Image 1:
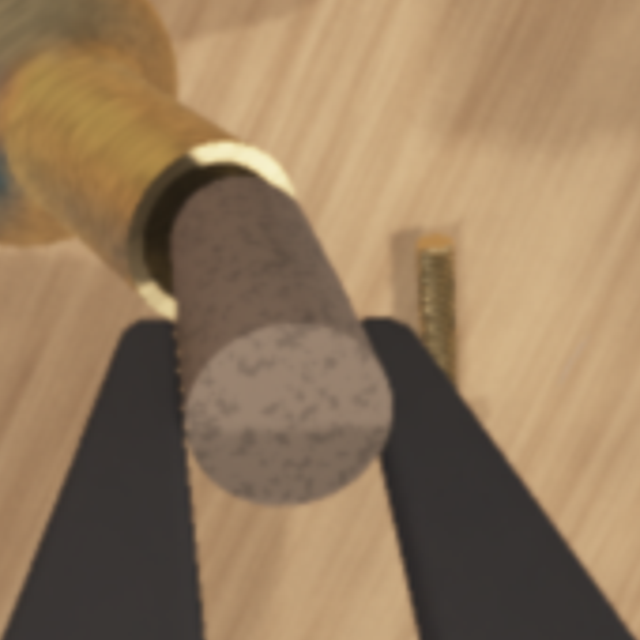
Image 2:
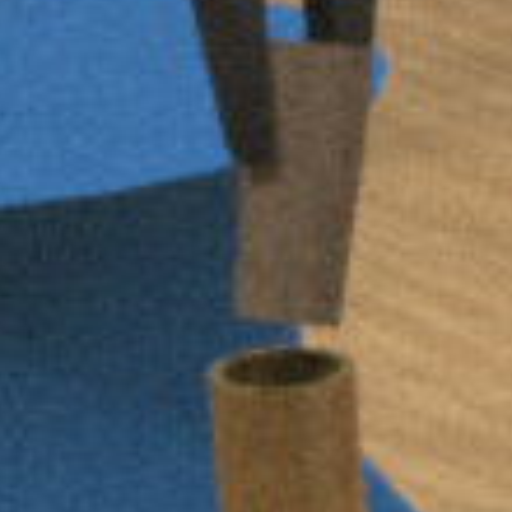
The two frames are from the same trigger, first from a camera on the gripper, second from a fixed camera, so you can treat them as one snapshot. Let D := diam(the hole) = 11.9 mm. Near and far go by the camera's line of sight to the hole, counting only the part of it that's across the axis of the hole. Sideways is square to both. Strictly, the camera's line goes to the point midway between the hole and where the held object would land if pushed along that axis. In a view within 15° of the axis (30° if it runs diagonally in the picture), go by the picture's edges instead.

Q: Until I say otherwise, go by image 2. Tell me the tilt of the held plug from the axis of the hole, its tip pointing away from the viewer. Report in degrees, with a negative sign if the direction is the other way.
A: -17
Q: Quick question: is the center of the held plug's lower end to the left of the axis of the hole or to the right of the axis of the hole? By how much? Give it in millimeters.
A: right, 0.9 mm
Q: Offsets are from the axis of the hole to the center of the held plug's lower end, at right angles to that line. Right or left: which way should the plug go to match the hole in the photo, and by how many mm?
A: Left, 0.9 mm
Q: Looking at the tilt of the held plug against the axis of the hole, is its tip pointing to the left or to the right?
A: left
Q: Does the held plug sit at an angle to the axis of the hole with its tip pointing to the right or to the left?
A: left
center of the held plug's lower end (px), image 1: [241, 241]
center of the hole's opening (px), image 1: [213, 234]
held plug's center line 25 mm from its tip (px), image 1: [284, 398]
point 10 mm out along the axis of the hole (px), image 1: [273, 279]
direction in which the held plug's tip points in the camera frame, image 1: [0.00, -0.36, 0.93]
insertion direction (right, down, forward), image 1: [-0.34, -0.30, 0.89]
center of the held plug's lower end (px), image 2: [286, 323]
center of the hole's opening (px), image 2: [281, 368]
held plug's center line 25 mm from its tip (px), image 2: [309, 70]
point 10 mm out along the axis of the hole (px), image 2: [273, 271]
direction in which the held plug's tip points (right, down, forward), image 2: [-0.09, 1.00, -0.01]
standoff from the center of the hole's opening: 4.8 mm
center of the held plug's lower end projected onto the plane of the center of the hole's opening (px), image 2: [290, 369]
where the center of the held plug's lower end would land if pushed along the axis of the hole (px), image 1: [213, 221]
